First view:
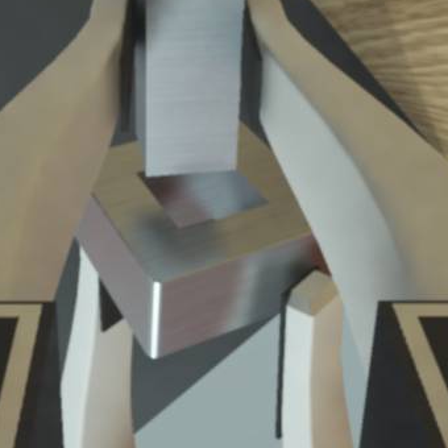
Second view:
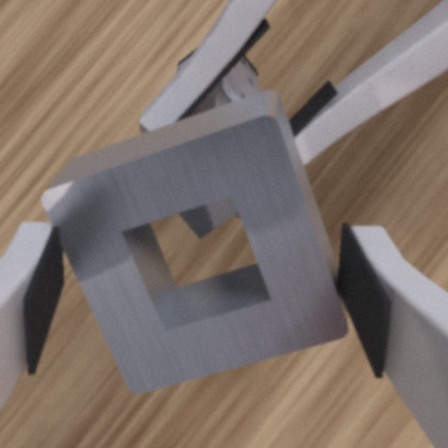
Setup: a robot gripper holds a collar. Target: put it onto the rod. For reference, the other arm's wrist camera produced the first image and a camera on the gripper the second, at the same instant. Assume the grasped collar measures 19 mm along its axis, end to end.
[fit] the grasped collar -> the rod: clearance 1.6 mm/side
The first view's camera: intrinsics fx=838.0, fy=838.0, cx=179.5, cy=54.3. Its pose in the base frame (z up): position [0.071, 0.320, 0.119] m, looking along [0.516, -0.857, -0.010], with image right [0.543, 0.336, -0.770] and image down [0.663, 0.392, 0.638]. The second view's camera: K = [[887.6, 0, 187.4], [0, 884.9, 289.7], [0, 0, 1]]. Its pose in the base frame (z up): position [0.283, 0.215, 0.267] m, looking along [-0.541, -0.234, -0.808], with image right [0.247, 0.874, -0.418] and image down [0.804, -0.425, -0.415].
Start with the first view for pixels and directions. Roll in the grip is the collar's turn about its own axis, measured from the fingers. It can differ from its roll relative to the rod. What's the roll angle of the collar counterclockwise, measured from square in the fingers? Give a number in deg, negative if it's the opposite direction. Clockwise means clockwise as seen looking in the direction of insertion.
22
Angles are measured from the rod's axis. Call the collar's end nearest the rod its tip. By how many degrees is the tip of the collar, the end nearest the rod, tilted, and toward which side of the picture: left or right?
2° to the right
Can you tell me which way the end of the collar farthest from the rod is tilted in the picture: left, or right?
Left
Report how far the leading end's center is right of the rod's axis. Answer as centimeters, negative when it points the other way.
0.37
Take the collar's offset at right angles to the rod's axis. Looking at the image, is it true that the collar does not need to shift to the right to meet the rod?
Yes
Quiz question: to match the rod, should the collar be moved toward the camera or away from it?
Toward it
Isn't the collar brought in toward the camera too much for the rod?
No
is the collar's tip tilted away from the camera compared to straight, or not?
no
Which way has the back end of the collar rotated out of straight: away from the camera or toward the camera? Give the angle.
Away from the camera, 3°
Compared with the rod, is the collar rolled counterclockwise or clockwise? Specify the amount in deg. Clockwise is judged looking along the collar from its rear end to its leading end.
Clockwise, 18°
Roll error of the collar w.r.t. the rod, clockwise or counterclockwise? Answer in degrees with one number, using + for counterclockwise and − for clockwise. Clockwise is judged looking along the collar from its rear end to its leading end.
-18
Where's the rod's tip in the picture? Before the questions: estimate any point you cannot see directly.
(183, 150)
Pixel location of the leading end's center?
(201, 187)
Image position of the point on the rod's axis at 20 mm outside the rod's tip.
(182, 233)
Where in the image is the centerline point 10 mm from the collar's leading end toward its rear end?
(198, 225)
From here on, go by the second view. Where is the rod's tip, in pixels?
(206, 184)
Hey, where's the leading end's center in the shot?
(206, 227)
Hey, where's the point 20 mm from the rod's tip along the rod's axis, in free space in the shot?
(203, 216)
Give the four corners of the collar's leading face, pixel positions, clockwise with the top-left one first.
(63, 161), (276, 85), (346, 291), (146, 348)
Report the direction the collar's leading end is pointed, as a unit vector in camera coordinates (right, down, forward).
[0.11, -0.43, 0.90]
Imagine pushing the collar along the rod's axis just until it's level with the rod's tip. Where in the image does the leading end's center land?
(208, 208)
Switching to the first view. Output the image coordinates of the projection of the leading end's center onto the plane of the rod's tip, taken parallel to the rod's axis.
(202, 140)
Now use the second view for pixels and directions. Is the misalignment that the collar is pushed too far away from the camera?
Yes
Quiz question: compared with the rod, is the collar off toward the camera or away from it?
Away from it
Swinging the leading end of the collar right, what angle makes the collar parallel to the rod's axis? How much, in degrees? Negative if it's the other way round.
-3
